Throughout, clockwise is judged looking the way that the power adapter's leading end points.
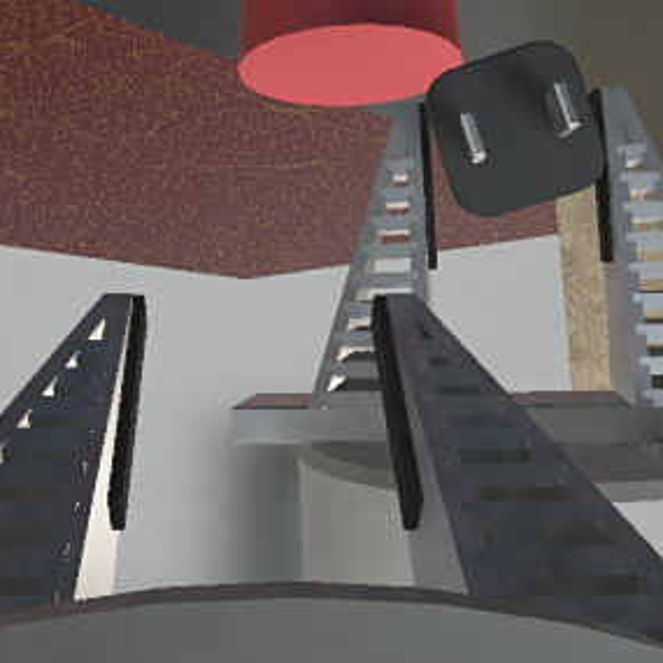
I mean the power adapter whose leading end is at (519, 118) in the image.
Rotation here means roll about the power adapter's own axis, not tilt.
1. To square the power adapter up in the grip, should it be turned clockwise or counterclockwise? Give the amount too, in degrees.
Counterclockwise, 14°
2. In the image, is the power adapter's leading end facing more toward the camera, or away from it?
Toward
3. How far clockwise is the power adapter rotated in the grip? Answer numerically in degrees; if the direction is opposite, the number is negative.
14
